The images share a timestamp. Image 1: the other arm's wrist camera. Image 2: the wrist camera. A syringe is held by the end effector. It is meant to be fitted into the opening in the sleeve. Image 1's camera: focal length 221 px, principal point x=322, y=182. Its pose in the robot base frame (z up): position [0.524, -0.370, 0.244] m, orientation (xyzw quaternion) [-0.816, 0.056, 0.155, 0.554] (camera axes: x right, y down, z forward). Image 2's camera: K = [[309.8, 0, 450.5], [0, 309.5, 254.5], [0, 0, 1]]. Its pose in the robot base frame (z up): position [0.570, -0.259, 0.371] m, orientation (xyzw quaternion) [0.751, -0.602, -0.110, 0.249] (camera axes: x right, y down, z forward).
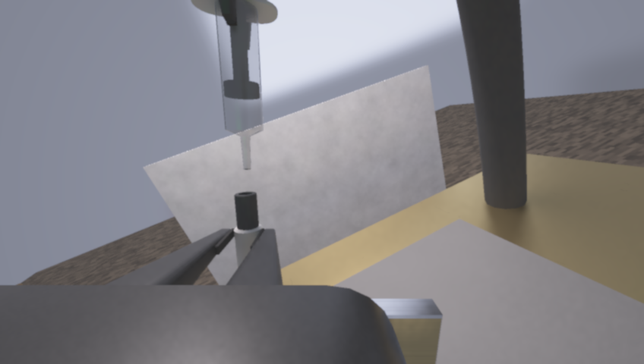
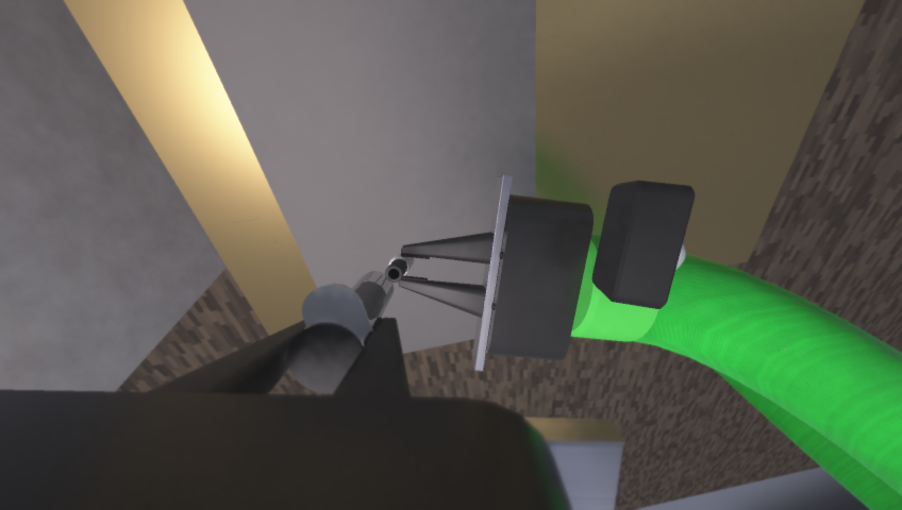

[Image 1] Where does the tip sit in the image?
x=247, y=169

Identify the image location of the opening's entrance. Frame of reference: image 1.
x=245, y=193

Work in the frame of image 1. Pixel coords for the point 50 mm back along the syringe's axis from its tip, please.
x=240, y=62

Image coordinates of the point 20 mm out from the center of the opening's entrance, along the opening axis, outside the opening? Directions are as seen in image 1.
x=242, y=153

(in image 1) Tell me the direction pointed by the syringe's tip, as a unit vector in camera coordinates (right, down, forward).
[-0.01, 0.98, 0.21]

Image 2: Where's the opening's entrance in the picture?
x=393, y=274

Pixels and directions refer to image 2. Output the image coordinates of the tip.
x=383, y=278

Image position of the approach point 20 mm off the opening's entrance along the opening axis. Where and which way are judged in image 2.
x=386, y=284

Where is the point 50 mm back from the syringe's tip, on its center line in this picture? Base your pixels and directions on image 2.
x=360, y=310

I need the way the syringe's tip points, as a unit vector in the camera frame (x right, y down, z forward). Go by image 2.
[-0.03, -0.19, 0.98]

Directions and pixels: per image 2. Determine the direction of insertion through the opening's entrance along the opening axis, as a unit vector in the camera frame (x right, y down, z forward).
[0.02, -0.21, 0.98]

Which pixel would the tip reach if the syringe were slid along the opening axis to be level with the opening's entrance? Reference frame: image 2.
x=387, y=272

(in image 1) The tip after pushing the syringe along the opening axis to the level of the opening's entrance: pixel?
x=249, y=191

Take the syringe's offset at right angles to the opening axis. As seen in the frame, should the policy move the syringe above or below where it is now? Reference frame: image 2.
Below

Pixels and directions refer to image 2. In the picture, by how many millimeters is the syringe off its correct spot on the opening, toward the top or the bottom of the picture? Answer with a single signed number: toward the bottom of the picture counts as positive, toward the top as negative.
-1 mm

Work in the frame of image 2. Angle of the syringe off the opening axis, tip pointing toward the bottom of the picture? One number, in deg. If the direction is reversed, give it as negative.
1

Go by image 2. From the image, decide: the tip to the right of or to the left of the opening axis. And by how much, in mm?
Left, 4 mm

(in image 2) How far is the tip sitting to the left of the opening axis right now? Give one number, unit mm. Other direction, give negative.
4

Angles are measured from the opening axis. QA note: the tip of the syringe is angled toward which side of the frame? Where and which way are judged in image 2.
Left

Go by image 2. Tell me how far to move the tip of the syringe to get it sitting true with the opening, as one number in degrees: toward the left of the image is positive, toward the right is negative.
-3°
